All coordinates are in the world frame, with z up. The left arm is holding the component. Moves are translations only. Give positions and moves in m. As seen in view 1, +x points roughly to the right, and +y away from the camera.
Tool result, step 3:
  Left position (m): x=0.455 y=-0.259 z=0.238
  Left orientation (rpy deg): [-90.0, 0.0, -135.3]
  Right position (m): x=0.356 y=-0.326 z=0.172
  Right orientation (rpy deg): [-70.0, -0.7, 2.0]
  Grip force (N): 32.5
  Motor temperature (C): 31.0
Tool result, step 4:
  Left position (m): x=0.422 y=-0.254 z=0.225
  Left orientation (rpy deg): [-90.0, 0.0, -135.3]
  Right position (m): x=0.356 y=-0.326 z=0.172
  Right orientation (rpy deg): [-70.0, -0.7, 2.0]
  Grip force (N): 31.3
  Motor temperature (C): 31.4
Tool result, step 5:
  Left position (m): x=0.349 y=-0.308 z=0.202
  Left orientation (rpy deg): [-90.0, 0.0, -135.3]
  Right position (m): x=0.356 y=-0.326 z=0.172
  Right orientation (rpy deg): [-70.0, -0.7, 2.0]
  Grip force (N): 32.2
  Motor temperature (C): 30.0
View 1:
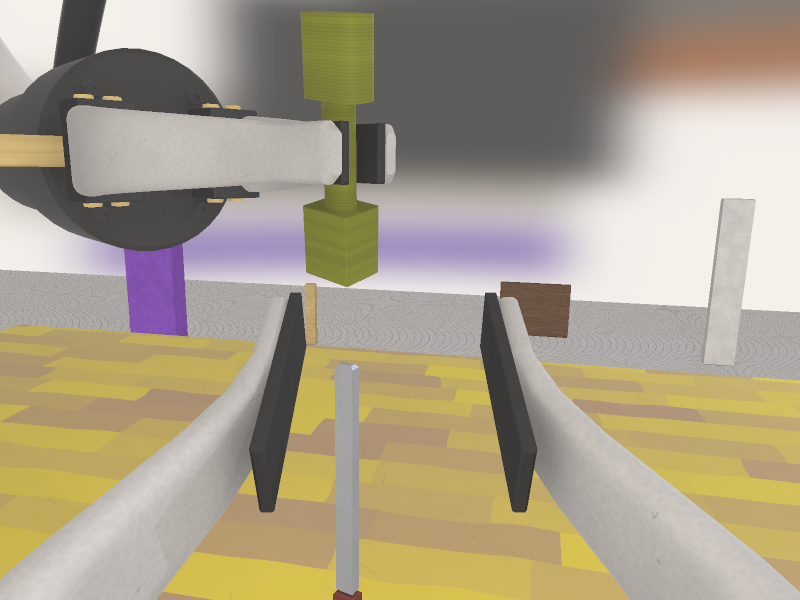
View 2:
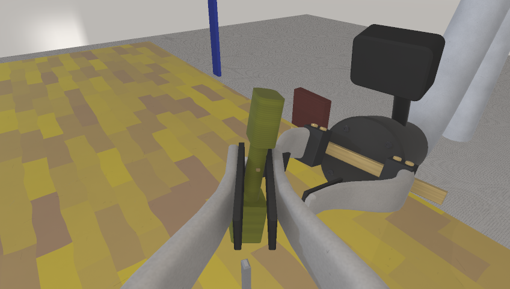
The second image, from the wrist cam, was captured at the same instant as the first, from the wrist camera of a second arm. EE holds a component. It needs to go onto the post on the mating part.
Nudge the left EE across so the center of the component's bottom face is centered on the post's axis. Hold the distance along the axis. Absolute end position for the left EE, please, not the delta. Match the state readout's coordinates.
x=0.350 y=-0.310 z=0.202
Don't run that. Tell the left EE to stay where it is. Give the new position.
x=0.349 y=-0.308 z=0.202
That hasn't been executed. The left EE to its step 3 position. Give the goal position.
x=0.455 y=-0.259 z=0.238
